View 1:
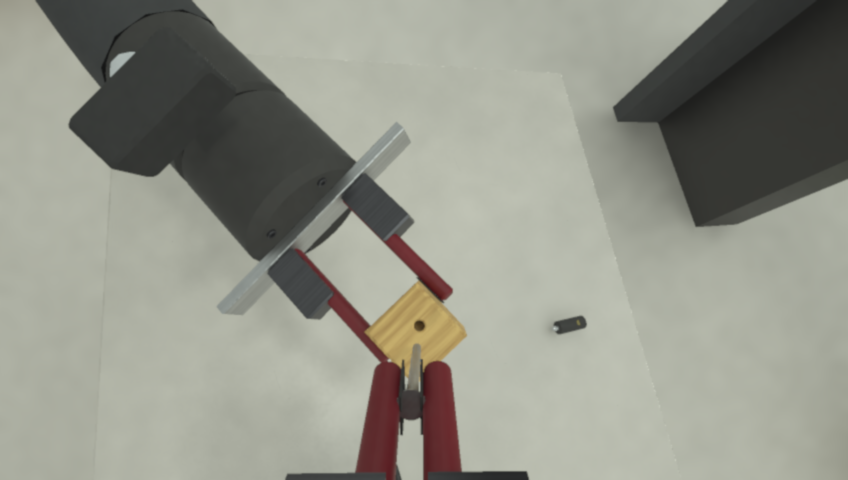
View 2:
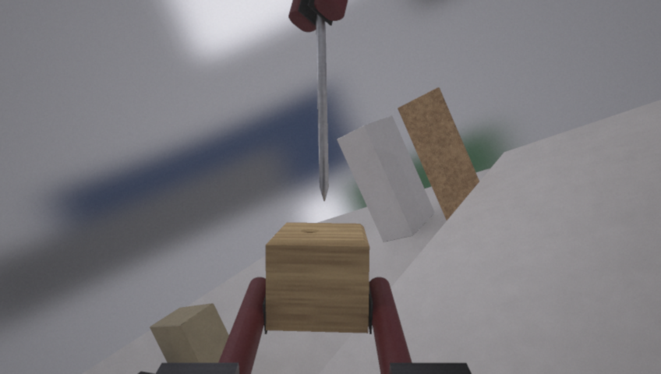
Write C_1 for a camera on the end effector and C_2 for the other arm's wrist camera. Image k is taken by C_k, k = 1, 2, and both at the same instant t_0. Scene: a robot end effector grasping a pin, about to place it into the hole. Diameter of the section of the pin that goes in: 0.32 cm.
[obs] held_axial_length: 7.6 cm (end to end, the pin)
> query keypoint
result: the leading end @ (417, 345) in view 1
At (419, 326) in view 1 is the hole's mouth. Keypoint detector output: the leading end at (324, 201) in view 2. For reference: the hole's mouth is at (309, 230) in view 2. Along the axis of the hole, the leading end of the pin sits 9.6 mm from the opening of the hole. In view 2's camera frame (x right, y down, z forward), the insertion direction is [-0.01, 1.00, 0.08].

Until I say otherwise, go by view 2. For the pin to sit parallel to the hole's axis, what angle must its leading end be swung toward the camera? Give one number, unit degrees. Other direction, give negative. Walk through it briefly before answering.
If it were straight, the pin would be seen about 83° from end-on
It's seen about 84° from end-on
Its rear end leans 84 - 83 = 1° away from the camera, so its leading end points toward the camera
Answer: -1
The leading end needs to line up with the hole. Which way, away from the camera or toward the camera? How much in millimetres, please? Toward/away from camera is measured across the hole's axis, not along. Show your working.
Leading end at (324, 201), hole at (309, 230)
Gap along the axis ≈ 9.6 mm
Pushed straight in, it lands at (324, 228)
Its miss has a component of 2.2 px away from the camera
Scale that way ≈ 0.58 px/mm
Offset = 2.2 / 0.58 = 3.8 mm
Answer: 3.8 mm toward
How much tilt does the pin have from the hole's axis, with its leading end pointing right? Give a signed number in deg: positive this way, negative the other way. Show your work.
Leading end at (324, 201)
50 mm back along its center line: (321, 53)
If it were straight, that would be at (325, 52)
The difference has a component of 4.1 px left
At about 2.98 px/mm, that's 4.1 / 2.98 = 1.4 mm
Its rear end leans asin(1.4 / 50) = 2° that way, so its leading end points right
Answer: 2
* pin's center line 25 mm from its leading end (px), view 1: (415, 358)
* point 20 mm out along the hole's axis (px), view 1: (416, 334)
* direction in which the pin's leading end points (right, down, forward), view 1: [0.00, 0.05, 1.00]
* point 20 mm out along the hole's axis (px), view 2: (310, 171)
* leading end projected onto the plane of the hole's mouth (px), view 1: (418, 340)
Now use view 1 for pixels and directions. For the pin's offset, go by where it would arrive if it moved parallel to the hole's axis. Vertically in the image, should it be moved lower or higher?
Higher
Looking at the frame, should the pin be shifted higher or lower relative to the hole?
Higher
